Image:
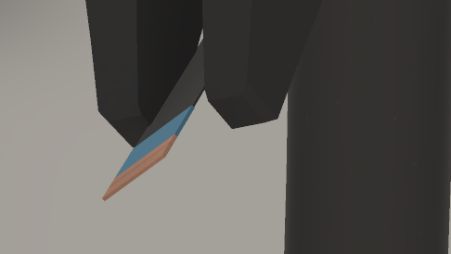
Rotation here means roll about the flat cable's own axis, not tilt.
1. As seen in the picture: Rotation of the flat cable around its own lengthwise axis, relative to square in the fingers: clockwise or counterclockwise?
counterclockwise
